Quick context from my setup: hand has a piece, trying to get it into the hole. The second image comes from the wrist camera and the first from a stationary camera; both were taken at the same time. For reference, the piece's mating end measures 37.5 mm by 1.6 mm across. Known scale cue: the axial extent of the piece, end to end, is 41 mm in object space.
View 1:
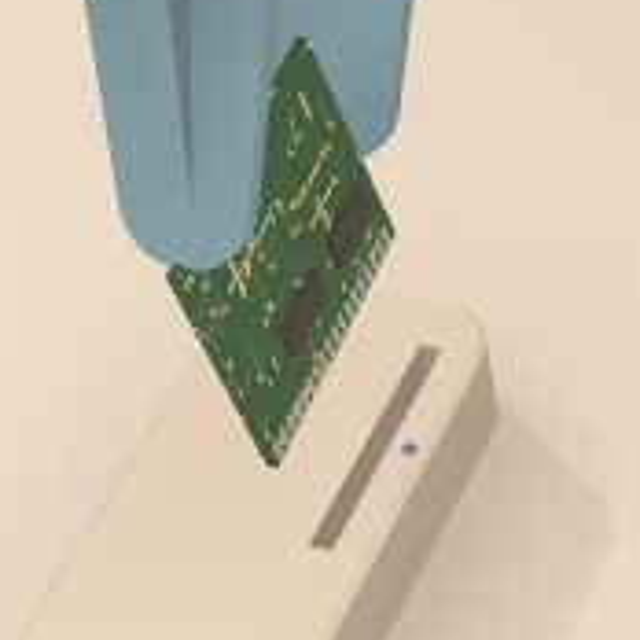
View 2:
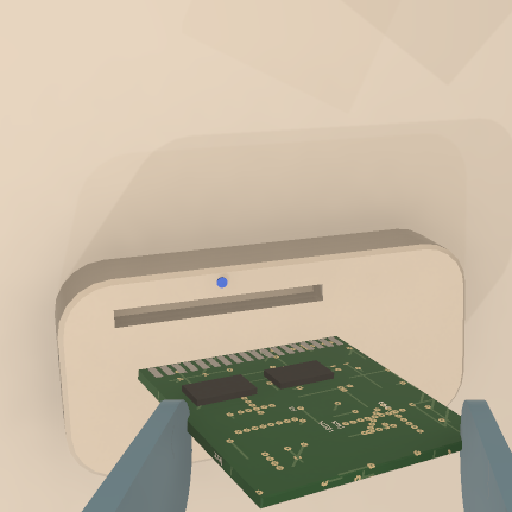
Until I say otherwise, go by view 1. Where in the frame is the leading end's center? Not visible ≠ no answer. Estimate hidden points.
(333, 348)
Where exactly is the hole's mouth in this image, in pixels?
(377, 444)
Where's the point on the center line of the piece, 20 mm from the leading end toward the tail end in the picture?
(287, 256)
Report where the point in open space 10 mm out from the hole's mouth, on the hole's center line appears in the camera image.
(367, 388)
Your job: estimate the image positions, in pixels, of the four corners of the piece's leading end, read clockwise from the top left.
(385, 233), (396, 235), (278, 468), (267, 466)
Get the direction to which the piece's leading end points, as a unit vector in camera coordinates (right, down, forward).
[0.17, 0.60, 0.78]
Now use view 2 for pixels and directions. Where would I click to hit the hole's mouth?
(222, 305)
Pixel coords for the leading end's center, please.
(243, 355)
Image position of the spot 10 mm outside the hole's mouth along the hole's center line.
(235, 322)
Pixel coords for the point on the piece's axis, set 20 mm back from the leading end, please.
(304, 404)
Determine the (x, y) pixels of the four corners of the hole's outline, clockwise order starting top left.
(113, 310), (322, 284), (322, 300), (114, 328)
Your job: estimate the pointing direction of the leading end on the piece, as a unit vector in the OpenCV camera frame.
[-0.57, -0.22, 0.79]
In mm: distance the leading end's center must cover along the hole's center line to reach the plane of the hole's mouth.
16.1 mm
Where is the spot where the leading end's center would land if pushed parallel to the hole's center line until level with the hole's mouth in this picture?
(223, 324)
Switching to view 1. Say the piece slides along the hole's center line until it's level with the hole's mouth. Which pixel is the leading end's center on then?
(350, 439)
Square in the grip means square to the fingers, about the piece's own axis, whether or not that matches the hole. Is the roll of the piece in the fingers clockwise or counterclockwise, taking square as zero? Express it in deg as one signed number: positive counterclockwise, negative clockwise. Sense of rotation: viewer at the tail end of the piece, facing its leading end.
-6
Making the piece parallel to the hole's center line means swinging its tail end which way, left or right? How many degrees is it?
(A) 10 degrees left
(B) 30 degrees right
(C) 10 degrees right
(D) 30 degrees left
C
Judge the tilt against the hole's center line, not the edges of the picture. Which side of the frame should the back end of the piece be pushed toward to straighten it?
Right
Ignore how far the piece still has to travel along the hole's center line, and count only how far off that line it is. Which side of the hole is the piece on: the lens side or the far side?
the far side
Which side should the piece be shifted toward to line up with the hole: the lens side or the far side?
the lens side
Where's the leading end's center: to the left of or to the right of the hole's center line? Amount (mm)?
3.3 mm left
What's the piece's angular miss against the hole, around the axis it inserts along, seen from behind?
5 degrees clockwise
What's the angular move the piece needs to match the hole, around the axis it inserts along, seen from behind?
5 degrees counterclockwise
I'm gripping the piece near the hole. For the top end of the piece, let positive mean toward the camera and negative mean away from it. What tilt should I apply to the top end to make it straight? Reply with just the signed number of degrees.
-10
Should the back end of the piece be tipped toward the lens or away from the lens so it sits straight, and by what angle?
Away from the lens, 10°
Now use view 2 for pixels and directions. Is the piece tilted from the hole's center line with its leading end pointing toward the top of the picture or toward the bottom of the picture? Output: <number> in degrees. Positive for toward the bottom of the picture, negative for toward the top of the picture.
-3
